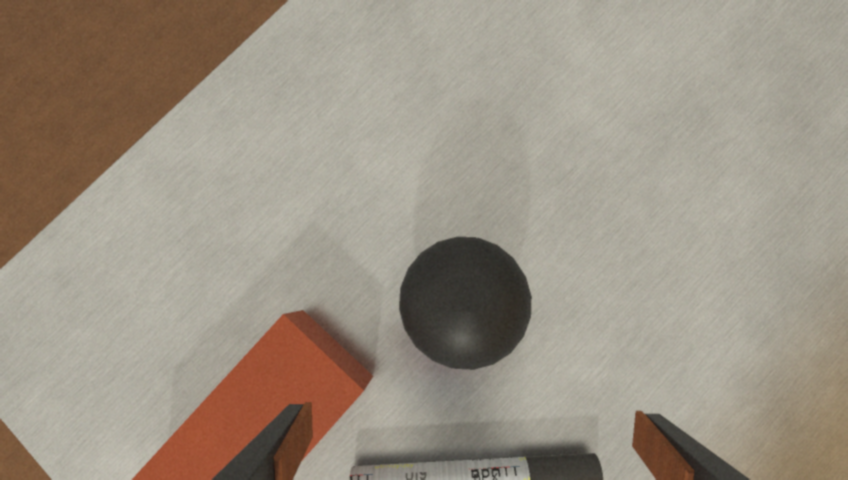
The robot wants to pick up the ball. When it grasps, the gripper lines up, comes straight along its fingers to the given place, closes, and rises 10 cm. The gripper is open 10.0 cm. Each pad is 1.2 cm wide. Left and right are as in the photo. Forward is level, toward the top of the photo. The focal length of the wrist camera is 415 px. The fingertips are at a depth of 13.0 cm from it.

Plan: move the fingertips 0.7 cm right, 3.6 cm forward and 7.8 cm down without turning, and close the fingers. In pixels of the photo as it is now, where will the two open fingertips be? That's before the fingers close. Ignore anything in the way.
(372, 296) and (569, 300)

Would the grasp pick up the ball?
Yes.

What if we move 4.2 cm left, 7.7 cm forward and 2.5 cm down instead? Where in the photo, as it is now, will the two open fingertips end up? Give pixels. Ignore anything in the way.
(231, 195) and (483, 199)

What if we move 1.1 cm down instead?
(322, 408) and (616, 416)

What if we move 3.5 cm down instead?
(337, 390) and (590, 397)

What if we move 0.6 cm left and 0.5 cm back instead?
(294, 436) and (615, 446)
